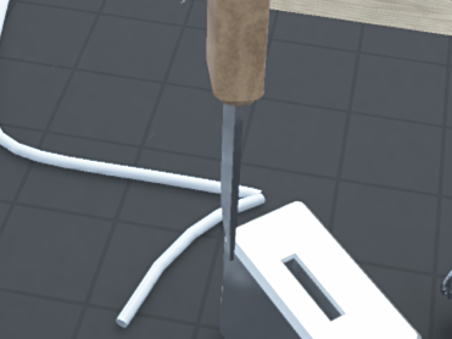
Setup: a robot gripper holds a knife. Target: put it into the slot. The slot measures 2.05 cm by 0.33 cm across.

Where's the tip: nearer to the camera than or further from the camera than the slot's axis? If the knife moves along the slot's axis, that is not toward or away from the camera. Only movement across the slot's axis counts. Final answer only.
further
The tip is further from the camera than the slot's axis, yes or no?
yes
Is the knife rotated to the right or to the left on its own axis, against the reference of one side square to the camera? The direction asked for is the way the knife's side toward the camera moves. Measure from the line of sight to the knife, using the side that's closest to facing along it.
right
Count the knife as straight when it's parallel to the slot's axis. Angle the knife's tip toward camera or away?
away
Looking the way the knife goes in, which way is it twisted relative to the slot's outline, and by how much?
Clockwise, 26°
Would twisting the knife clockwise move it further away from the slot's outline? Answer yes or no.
Yes
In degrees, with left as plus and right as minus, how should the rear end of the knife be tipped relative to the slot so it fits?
-2°
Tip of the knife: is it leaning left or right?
Right.
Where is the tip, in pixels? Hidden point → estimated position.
(227,235)
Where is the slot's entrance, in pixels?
(312,286)
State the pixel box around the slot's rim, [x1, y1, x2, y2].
[283, 255, 342, 318]
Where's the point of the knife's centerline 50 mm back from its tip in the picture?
(236,31)
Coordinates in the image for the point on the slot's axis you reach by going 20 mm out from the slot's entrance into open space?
(323,232)
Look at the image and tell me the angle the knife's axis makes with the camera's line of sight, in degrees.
52°
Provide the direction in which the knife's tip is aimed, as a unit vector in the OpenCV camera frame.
[-0.02, 0.70, 0.72]
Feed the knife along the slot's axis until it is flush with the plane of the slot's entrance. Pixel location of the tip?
(225,265)
